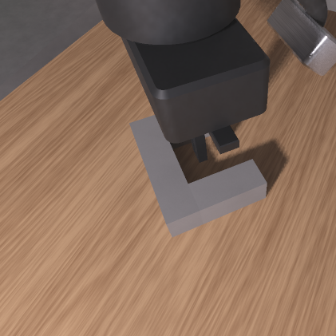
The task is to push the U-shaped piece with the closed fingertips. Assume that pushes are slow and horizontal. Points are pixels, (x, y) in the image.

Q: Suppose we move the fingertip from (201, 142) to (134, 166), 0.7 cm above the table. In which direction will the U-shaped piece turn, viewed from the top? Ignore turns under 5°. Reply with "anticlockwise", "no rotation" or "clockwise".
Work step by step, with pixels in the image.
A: In the image, it goes mostly left.
The center of mass is at (187, 162).
The push's line passes above the center of mass.
Pushing left, above the center of mass, turns it counterclockwise.
Answer: anticlockwise
